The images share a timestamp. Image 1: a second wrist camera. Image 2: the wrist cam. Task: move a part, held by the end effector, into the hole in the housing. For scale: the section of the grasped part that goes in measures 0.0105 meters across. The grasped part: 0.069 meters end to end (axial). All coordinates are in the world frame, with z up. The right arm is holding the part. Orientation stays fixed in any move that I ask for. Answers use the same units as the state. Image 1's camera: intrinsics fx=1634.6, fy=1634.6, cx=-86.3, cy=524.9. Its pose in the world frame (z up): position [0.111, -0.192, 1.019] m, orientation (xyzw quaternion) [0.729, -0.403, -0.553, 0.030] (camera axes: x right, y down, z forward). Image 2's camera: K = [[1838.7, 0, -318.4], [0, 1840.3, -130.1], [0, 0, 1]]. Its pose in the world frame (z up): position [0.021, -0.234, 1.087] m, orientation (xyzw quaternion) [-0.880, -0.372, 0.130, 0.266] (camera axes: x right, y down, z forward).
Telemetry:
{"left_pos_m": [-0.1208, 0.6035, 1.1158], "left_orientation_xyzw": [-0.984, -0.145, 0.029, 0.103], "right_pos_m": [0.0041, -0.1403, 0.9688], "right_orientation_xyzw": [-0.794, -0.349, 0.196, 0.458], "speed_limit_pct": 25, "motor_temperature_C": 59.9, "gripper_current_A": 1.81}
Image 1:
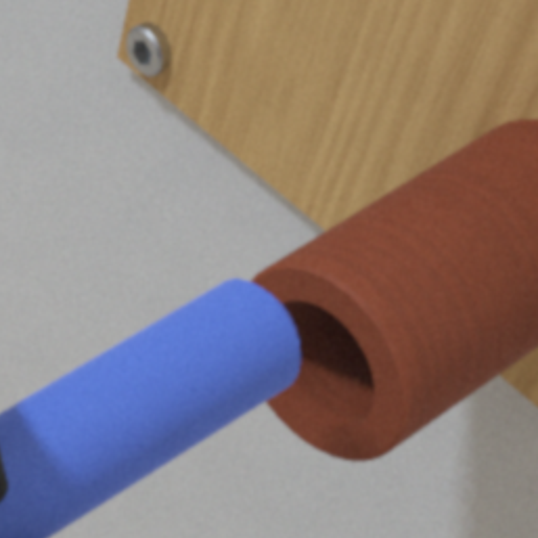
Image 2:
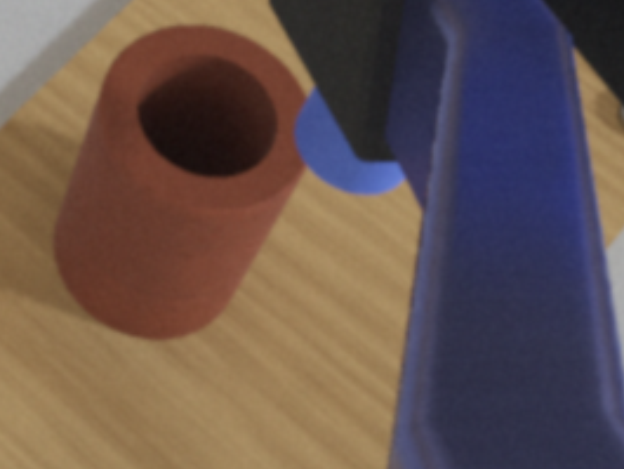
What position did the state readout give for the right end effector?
[0.0041, -0.1403, 0.9688]
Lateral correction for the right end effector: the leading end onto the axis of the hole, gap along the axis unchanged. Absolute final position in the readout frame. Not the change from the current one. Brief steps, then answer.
Now at [0.0041, -0.1403, 0.9688]
Move by [-0.0130, -0.0001, 0.0000]
x: 0.0041 - 0.0130 = -0.0089
y: -0.1403 - 0.0001 = -0.1404
z: 0.9688 + 0.0000 = 0.9688
Final answer: [-0.0089, -0.1404, 0.9688]
